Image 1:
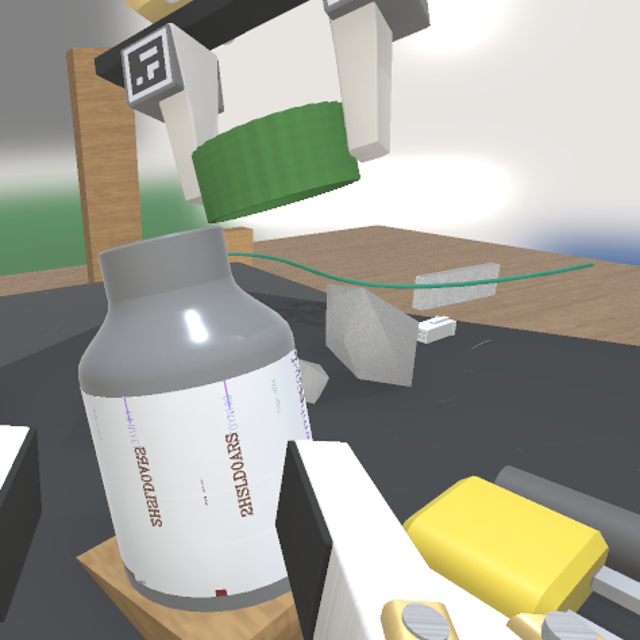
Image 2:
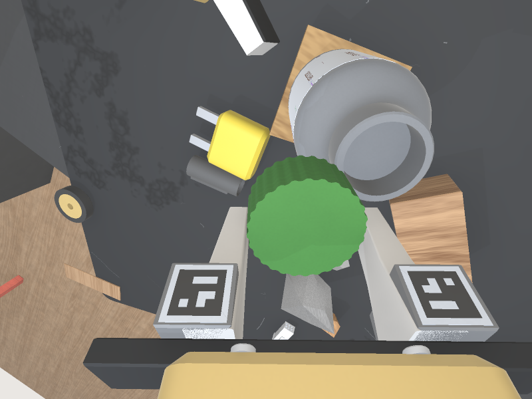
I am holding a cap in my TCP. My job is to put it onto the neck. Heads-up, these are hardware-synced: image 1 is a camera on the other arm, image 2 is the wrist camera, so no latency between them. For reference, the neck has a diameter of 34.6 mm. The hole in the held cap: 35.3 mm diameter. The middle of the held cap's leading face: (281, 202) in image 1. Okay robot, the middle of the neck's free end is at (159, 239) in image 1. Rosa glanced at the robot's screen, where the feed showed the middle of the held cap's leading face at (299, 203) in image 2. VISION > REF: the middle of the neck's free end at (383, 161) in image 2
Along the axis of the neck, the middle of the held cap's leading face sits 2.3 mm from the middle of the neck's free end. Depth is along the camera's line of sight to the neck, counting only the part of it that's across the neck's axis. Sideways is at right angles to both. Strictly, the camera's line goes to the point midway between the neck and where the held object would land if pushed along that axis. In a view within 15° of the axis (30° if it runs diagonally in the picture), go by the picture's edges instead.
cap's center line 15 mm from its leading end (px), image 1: (268, 145)
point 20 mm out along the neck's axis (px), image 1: (143, 165)
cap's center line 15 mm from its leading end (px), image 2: (305, 227)
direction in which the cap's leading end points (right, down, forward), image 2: [-0.02, -0.51, 0.86]
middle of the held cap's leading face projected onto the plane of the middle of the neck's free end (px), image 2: (299, 200)
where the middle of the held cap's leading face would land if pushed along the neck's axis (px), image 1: (283, 211)
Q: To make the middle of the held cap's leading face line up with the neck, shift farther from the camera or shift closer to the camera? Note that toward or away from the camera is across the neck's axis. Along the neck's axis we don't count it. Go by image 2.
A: closer
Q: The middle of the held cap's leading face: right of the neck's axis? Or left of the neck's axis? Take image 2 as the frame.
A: left
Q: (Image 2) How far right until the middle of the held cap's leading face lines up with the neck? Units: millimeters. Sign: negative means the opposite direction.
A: 33
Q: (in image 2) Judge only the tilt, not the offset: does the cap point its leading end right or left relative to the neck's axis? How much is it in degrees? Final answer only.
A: left, 3°
